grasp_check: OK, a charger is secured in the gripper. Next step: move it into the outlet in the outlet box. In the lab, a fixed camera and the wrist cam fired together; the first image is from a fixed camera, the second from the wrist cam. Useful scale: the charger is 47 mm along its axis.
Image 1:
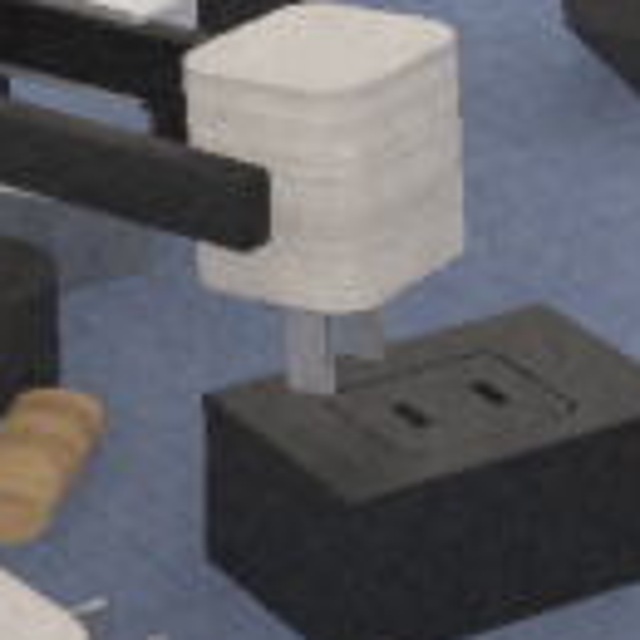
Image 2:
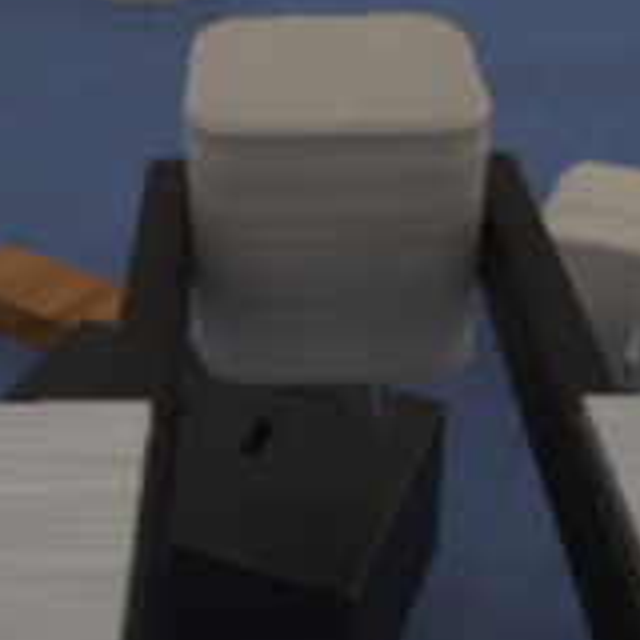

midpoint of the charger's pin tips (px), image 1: (339, 375)
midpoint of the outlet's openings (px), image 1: (450, 403)
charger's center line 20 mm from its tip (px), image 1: (331, 237)
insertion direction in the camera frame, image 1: [-0.02, 0.93, 0.36]
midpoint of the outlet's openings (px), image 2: (214, 425)
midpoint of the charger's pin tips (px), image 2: (328, 414)
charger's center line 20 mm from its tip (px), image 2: (330, 280)
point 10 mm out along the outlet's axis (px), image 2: (212, 363)
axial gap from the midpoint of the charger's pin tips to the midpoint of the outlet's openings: 8 mm
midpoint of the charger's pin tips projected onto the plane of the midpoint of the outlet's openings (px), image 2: (328, 465)
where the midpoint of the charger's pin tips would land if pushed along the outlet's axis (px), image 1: (339, 427)
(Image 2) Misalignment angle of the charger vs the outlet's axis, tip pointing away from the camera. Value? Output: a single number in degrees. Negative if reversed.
3.8
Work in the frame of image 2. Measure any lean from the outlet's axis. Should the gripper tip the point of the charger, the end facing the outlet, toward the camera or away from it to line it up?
Toward the camera
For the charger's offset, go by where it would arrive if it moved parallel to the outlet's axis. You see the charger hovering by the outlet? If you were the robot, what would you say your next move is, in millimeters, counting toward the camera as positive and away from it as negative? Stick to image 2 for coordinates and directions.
-8 mm
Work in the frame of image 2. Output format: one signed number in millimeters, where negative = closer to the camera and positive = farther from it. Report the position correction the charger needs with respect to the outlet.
8
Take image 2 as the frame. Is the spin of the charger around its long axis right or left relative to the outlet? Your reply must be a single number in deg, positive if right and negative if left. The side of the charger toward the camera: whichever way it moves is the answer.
23.3
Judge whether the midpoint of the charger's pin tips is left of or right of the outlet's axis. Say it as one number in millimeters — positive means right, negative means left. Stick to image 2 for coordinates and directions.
15
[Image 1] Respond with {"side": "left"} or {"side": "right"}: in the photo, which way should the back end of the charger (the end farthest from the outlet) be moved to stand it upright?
{"side": "right"}
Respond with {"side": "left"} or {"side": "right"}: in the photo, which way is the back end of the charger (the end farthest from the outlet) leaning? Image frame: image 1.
{"side": "left"}
